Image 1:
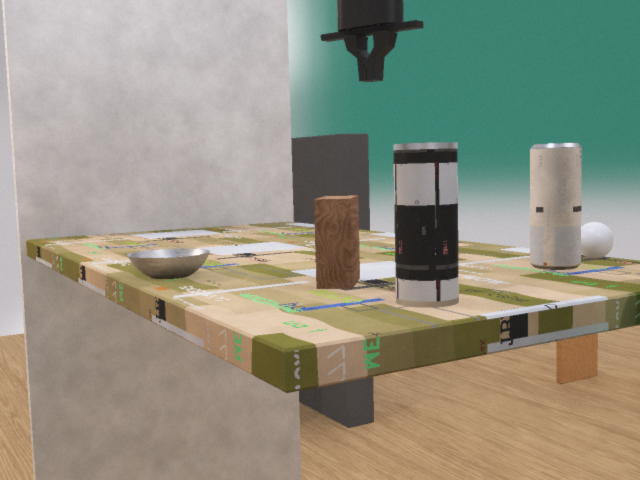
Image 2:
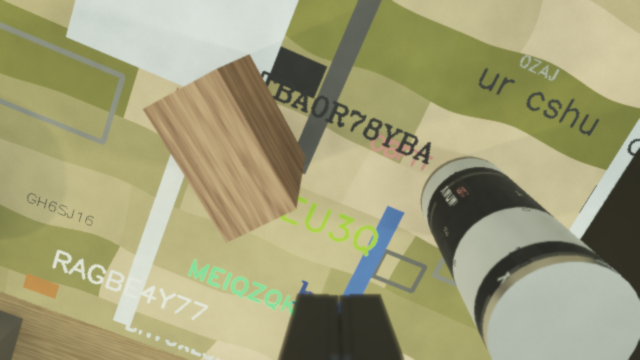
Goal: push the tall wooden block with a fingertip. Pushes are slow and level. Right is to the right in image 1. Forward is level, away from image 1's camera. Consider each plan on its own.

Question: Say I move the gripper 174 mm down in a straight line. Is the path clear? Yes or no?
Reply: No

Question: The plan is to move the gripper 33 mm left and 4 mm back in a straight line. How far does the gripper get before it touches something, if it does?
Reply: All the way
